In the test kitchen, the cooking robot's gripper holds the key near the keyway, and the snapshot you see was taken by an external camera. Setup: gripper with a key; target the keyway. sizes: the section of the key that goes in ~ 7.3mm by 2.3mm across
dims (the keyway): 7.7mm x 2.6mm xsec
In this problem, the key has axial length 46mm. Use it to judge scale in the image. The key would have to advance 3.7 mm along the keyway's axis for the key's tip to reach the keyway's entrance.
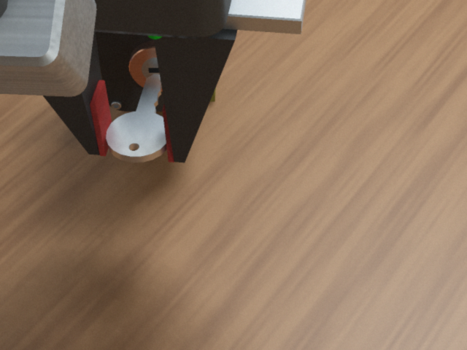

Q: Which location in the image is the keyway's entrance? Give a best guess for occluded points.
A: (157, 70)
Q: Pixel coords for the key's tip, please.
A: (157, 76)
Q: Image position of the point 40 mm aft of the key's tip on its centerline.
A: (135, 146)
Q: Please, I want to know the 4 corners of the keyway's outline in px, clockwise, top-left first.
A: (148, 67), (167, 67), (167, 72), (148, 72)
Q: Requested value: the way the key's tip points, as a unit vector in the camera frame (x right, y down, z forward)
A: [0.15, -0.73, 0.66]
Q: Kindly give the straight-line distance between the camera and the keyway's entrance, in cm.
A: 36.0 cm
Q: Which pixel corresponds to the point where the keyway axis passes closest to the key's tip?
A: (157, 76)
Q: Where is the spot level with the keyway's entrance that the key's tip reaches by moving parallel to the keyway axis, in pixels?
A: (158, 70)
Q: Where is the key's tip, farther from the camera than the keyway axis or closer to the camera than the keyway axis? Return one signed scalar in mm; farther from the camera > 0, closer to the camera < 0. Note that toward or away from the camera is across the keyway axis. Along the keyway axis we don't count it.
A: 0.0
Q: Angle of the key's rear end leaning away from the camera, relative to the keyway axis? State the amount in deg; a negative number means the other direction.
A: 2
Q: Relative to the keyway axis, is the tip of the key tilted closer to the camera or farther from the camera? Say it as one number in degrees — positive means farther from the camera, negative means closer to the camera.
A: -2
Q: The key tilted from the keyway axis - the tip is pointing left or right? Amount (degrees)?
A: right, 6°
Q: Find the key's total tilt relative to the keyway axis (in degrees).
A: 7°
